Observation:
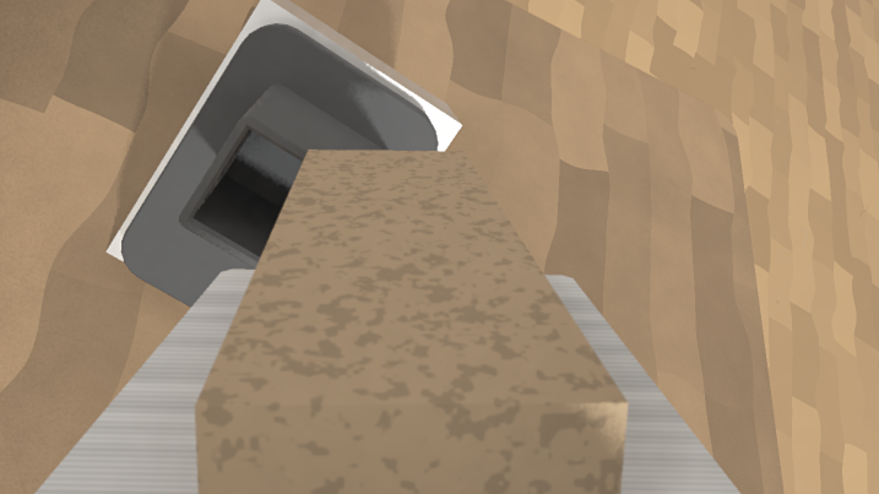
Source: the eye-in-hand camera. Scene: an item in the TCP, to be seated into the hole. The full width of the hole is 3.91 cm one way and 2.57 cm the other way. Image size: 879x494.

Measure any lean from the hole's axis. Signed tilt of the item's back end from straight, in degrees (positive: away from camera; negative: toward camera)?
-2°
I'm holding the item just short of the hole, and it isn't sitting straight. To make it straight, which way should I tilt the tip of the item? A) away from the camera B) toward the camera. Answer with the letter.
B
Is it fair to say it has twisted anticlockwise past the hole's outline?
Yes
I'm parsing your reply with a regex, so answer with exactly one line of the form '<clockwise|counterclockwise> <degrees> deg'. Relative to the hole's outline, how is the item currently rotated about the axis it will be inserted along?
counterclockwise 33 deg
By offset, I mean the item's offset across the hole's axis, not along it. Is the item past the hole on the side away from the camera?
No
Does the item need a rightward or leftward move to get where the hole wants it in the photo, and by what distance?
Leftward, 21.1 mm
